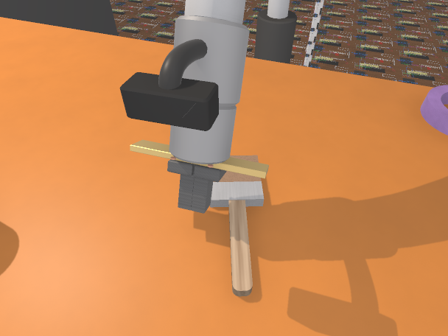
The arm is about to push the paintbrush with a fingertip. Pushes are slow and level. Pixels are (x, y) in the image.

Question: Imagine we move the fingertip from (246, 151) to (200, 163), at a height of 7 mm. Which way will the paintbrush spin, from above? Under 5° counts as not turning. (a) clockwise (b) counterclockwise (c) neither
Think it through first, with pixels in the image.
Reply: In the image, it goes mostly left.
The center of mass is at (236, 199).
The push's line passes above the center of mass.
Pushing left, above the center of mass, turns it counterclockwise.
Answer: b
